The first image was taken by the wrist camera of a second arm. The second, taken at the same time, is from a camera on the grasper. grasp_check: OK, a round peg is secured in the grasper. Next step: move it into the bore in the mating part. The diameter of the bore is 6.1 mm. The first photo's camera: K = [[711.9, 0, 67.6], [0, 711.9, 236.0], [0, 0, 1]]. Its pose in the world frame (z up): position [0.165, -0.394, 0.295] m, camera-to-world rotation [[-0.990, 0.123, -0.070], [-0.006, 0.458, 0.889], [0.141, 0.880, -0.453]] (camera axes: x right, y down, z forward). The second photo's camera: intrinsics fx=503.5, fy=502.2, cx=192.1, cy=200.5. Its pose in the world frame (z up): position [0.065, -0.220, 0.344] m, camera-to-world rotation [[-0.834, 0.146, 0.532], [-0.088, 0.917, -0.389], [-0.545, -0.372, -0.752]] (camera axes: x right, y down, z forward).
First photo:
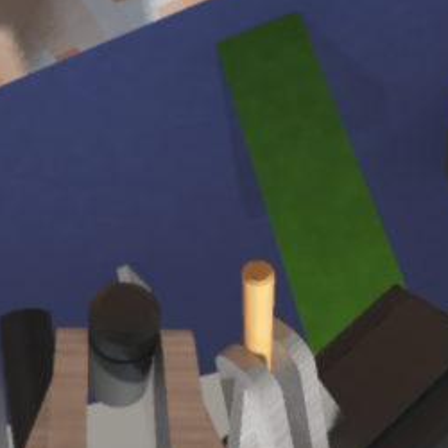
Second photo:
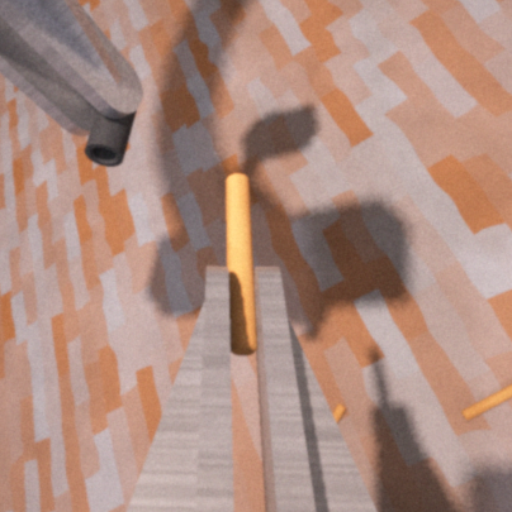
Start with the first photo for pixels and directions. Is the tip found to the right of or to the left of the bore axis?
right
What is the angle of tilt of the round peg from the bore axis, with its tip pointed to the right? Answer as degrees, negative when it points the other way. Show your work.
Tip at [258, 271]
30 mm back along its center line: [257, 346]
If it were straight, that would be at [229, 343]
The difference has a component of 27.6 px to the right
At about 4.73 px/mm, that's 27.6 / 4.73 = 5.8 mm
Its tail end leans asin(5.8 / 30) = 11° that way, so its tip points to the left
So: -11
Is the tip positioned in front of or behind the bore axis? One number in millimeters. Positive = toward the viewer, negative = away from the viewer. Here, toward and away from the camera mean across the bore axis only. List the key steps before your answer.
The first photo: tip at [258, 271], bore at [117, 378]
The second photo: tip at [237, 179], bore at [103, 155]
Let g be the gap along the axis, d the offset away from the first photo's camera, and s the offset to the right in the first photo
s ≈ 18.2 mm
In the first photo it looks -22.6 mm out along the axis: 0.4 g - 0.9 d + 0.17 s = -22.6
In the second photo it looks -4.1 mm out along the axis: 0.85 g + 0.11 d - 0.51 s = -4.1
Solving: g = 2.3 mm, d = 29.6 mm
So: -29.6
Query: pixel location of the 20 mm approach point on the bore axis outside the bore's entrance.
[112, 421]
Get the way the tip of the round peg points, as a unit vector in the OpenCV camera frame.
[-0.21, -0.58, -0.79]
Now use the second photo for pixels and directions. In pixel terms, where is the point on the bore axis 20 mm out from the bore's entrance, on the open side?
[83, 224]
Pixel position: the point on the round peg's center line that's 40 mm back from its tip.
[242, 331]
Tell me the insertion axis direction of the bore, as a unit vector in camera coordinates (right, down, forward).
[0.16, -0.86, 0.48]
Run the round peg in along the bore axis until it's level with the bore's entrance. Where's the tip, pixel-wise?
[238, 172]
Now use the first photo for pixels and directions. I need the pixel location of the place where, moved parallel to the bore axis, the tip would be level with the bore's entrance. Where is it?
[260, 265]
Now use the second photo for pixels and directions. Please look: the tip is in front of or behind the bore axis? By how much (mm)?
in front, 6.2 mm
